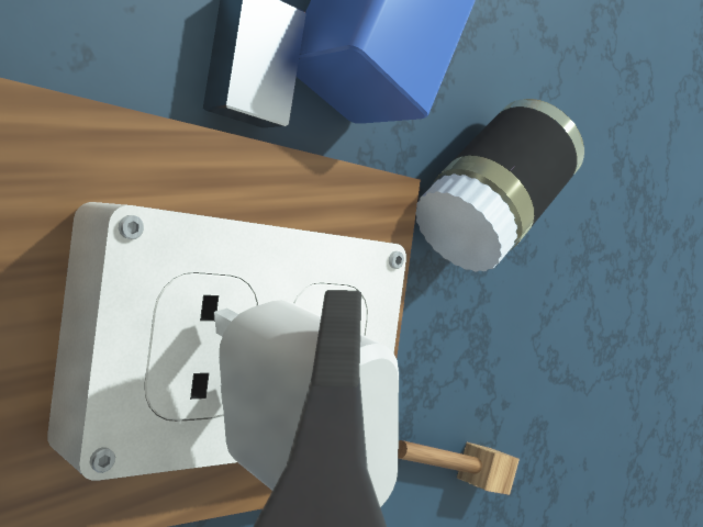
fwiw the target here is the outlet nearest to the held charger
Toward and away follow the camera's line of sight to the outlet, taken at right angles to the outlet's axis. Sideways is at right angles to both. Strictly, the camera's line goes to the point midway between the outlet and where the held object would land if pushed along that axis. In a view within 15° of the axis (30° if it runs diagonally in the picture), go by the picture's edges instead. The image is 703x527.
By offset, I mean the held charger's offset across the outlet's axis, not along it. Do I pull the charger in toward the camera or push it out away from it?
Pull it in toward the camera, 4 mm.

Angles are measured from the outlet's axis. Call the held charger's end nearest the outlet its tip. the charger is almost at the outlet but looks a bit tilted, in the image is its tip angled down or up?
its tip is angled up.

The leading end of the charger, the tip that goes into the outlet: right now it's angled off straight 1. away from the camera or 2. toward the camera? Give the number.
2

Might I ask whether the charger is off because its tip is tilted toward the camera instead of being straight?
Yes

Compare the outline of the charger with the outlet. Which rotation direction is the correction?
Clockwise
